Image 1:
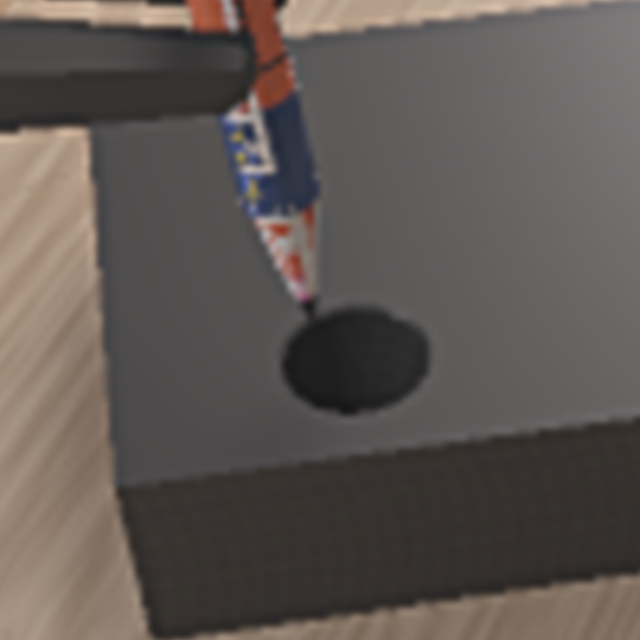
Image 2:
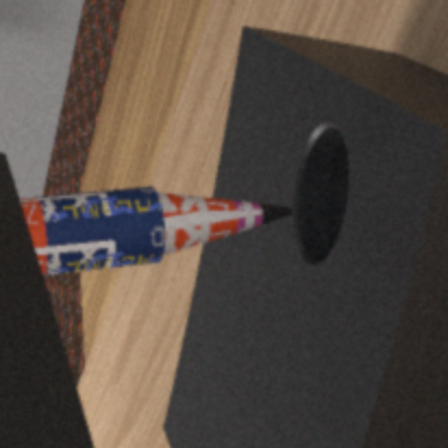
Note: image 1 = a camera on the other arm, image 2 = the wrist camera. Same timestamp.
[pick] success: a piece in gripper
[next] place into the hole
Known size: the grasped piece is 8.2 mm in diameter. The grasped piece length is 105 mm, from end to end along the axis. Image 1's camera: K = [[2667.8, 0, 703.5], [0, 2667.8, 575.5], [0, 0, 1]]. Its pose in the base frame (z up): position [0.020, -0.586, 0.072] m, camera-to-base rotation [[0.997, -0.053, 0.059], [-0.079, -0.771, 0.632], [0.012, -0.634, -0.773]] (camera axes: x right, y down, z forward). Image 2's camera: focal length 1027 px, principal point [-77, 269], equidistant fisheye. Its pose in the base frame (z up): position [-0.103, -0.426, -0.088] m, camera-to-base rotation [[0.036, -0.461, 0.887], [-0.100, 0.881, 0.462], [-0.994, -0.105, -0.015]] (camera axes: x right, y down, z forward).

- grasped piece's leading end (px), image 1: [314, 323]
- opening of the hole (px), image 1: [355, 358]
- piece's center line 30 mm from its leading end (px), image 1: [249, 74]
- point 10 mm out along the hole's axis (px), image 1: [346, 290]
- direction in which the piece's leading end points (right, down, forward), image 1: [0.11, 0.75, 0.65]
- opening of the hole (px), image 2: [319, 193]
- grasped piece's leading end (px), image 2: [291, 211]
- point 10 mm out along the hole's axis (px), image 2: [238, 182]
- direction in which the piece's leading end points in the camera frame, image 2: [0.99, -0.10, 0.03]
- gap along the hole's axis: 5 mm
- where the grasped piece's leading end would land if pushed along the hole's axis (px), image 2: [327, 215]
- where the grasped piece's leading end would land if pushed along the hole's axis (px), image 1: [318, 353]
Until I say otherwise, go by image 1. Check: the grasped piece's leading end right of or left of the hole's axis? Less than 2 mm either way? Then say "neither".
left
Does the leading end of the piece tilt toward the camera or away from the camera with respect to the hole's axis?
toward
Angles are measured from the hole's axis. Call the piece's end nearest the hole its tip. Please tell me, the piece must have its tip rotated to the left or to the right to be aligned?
To the left.
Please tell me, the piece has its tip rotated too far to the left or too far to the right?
Too far to the right.
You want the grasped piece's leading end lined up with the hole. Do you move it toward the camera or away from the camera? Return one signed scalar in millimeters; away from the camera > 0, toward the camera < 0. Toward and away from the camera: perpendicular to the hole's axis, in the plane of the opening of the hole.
-1
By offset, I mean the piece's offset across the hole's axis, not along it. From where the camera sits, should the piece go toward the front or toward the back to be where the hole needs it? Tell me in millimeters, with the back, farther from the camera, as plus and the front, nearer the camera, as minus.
-1 mm
